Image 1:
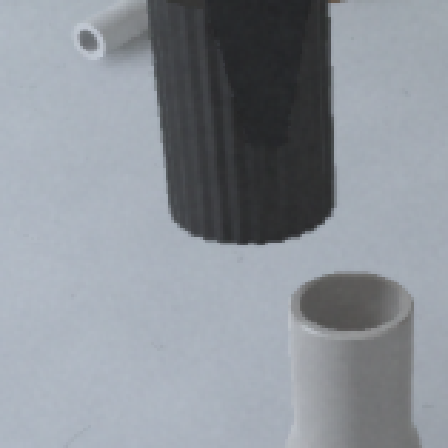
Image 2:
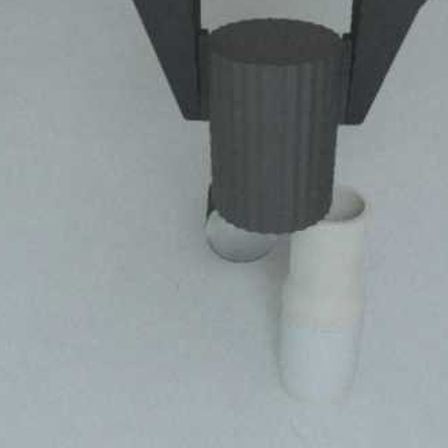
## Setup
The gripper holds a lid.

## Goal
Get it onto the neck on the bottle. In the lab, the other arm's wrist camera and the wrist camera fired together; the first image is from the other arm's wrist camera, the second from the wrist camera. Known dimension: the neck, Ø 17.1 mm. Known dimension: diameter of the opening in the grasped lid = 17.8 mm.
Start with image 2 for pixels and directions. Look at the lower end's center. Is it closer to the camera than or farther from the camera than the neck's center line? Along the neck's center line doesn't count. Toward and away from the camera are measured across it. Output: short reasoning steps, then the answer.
Image 2: lower end at (272, 200), neck at (332, 203)
Image 1: lower end at (253, 205), neck at (350, 303)
Let g be the gap along the axis, d the offset away from image 2's camera, and s the offset to the right in image 2
s ≈ -12.2 mm
In image 2 it looks -0.4 mm out along the axis: 0.84 g + 0.54 d + 0.03 s = -0.4
In image 1 it looks -13.2 mm across the axis (right is positive): 1.0 d = -13.2
Solving: g = 8.4 mm, d = -13.2 mm
Answer: closer
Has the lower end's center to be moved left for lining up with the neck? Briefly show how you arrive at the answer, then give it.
Lower end at (272, 200), neck at (332, 203)
Gap along the axis ≈ 8.5 mm
Pushed straight on, it lands at (271, 235)
Its miss has a component of 58.7 px left
Scale that way ≈ 4.82 px/mm
Offset = 58.7 / 4.82 = 12.2 mm
Answer: no
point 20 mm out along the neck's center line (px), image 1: (347, 168)
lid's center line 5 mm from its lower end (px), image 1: (250, 172)
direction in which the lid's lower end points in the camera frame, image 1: [-0.01, 0.80, 0.60]
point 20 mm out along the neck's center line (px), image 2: (340, 118)
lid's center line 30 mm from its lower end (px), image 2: (274, 48)
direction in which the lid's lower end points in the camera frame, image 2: [-0.01, 0.81, 0.58]
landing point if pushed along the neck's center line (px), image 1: (256, 258)
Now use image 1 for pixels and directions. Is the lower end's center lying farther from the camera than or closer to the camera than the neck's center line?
farther
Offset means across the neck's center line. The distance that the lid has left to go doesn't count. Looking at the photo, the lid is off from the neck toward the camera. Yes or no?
No
